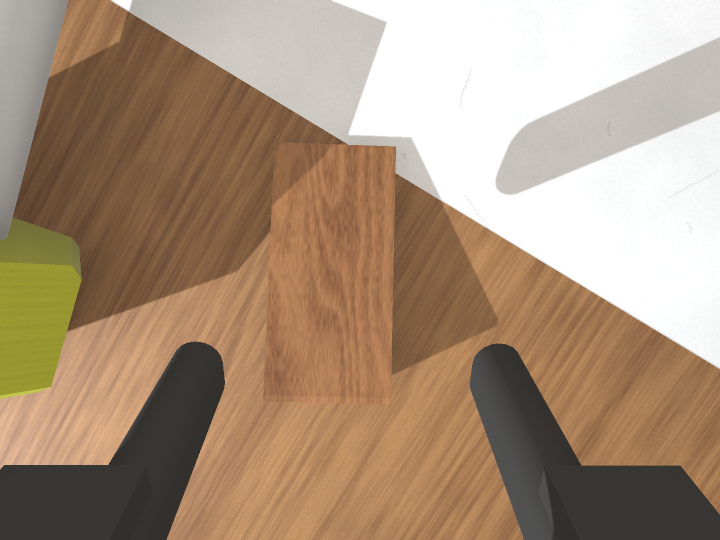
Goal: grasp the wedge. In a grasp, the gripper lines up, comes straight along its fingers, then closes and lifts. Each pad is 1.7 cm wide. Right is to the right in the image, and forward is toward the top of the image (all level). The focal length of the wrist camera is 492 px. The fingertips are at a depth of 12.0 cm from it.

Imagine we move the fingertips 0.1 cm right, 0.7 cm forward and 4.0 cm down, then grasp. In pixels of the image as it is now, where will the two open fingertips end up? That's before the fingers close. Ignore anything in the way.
(258, 306) and (445, 307)

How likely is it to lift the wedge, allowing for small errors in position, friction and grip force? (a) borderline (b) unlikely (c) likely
c

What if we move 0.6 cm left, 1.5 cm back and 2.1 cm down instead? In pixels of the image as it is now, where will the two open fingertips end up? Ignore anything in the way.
(223, 394) and (430, 395)

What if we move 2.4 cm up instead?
(193, 412) and (499, 413)
